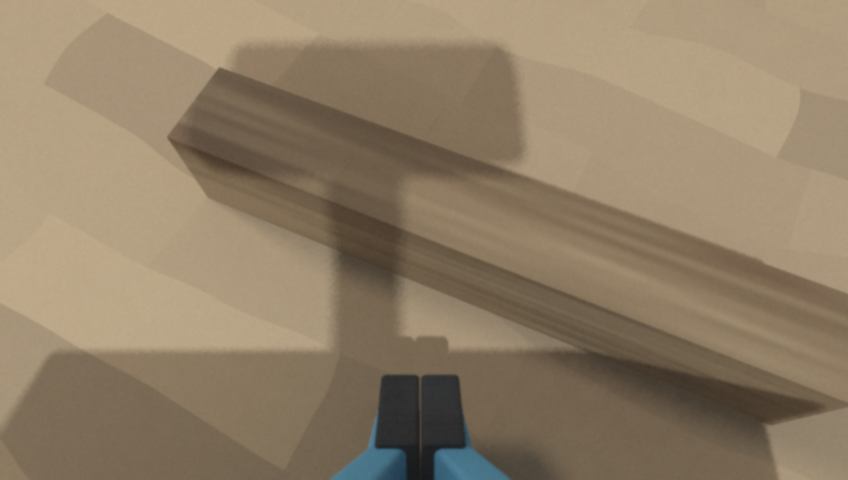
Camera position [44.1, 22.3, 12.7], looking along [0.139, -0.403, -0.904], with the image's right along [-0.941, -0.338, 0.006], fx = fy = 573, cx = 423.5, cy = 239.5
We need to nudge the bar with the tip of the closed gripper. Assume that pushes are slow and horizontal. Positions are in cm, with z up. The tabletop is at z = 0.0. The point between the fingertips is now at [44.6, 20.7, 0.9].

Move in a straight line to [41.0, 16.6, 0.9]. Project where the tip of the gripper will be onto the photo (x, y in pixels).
[642, 290]

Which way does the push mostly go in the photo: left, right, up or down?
right

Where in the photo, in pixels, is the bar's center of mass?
[486, 241]

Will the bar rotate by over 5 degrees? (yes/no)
yes
